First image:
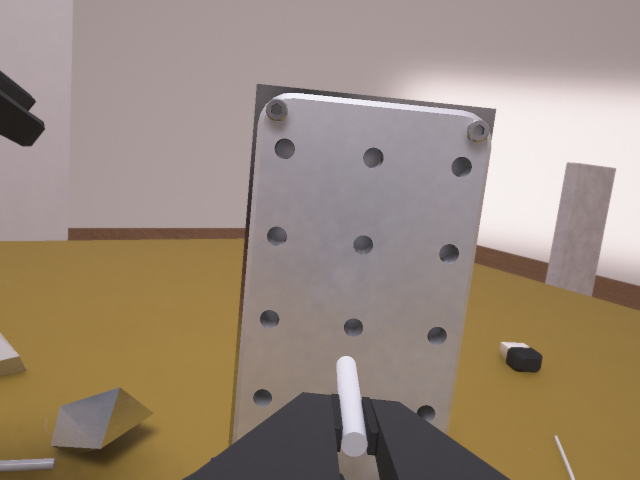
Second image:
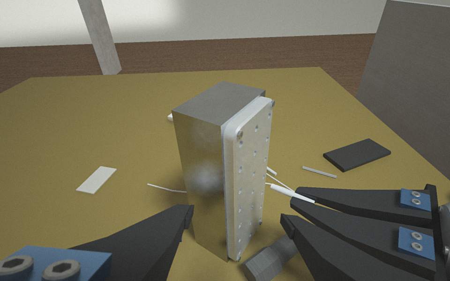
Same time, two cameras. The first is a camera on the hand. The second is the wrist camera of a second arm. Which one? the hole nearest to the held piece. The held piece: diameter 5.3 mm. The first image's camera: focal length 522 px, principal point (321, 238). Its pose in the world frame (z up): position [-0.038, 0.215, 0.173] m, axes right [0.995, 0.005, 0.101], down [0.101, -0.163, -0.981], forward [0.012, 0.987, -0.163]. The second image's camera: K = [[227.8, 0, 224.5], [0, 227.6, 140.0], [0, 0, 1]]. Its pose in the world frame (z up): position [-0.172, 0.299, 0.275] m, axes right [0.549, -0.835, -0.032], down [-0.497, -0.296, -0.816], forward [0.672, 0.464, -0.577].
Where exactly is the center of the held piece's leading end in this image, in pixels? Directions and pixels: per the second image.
(271, 186)
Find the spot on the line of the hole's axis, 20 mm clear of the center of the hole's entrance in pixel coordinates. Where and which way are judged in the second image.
(273, 181)
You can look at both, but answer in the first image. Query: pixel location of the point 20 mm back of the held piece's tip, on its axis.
(349, 399)
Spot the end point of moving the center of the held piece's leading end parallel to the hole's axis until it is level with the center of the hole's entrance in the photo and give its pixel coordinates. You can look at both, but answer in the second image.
(252, 178)
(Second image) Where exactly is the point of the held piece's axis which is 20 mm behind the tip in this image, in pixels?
(292, 194)
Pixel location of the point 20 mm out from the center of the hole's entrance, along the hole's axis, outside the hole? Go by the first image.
(357, 352)
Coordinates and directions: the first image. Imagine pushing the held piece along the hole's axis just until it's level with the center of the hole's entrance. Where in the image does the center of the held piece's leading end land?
(343, 339)
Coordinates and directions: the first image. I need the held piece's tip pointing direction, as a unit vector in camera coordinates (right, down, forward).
[0.01, -0.16, 0.99]
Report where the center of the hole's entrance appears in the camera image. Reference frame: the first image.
(353, 327)
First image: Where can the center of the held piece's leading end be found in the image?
(346, 365)
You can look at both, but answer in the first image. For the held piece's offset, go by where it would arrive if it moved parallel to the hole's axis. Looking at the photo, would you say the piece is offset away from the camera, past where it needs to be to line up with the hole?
Yes
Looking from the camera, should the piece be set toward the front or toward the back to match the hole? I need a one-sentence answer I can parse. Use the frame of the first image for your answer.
It should be set toward the front.
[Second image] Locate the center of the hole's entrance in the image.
(253, 173)
